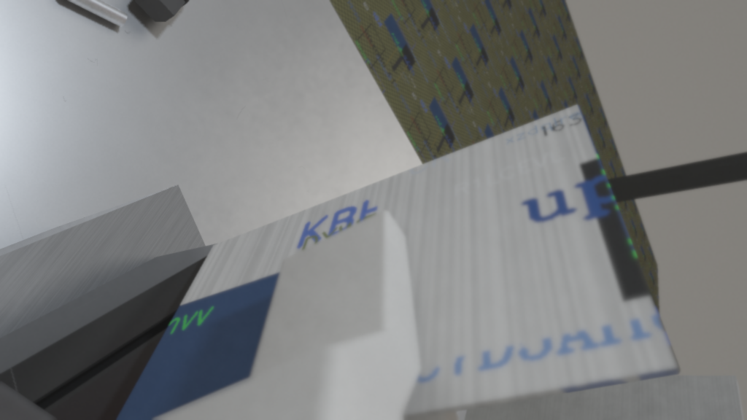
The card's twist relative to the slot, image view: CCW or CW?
CCW
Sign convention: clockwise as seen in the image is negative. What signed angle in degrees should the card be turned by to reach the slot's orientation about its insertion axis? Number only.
-22
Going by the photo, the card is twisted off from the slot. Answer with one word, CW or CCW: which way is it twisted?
CCW
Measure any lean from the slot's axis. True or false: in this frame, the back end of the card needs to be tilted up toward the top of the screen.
False
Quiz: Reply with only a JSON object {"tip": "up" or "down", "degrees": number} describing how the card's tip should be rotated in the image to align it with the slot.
{"tip": "up", "degrees": 10}
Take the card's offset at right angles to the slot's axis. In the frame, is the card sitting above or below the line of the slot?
Above
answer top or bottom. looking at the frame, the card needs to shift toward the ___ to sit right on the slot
bottom
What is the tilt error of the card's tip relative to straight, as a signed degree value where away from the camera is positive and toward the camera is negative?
-9°
